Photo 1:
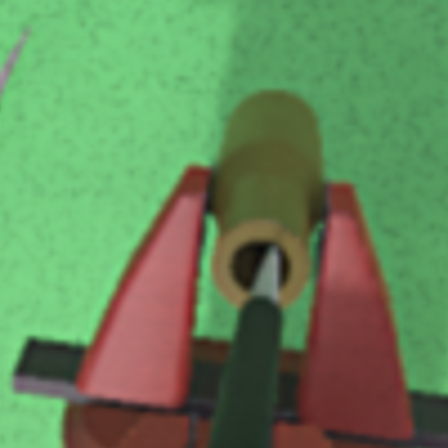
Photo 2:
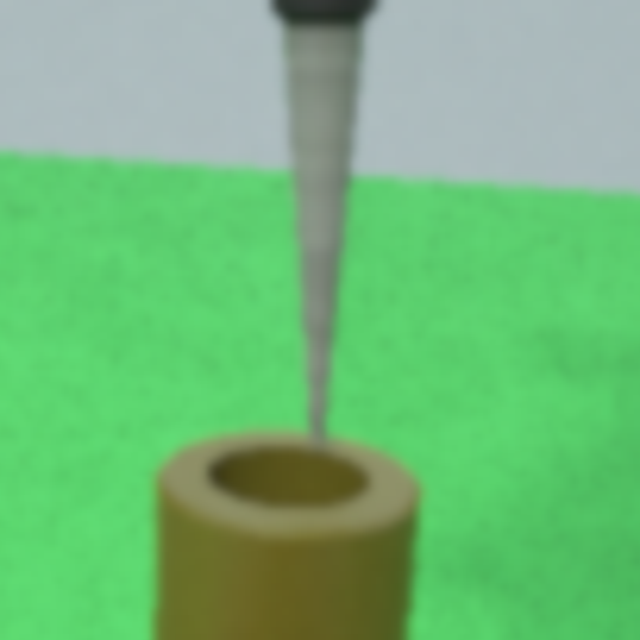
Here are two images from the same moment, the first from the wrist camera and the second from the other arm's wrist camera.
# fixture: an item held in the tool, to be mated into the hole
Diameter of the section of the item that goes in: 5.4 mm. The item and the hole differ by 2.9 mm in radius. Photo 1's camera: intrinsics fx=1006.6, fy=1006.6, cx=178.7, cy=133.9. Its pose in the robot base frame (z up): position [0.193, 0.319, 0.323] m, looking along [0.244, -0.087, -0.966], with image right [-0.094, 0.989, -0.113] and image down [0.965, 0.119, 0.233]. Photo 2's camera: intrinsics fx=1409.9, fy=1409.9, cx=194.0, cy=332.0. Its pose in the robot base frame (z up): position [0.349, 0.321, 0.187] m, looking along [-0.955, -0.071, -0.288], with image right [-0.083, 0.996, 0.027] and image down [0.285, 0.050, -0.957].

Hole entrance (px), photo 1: (260, 267)
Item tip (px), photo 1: (273, 249)
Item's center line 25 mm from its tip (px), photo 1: (263, 304)
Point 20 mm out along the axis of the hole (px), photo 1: (255, 312)
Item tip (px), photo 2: (317, 439)
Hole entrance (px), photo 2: (288, 475)
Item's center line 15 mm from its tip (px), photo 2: (320, 231)
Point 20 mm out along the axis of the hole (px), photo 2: (302, 185)
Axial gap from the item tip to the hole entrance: 1 mm
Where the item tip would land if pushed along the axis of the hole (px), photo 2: (316, 454)
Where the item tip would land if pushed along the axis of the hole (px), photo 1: (273, 247)
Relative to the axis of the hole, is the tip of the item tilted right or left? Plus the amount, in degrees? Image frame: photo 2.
Right, 2.2°
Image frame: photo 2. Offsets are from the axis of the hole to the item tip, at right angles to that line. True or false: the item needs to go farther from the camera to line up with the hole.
False
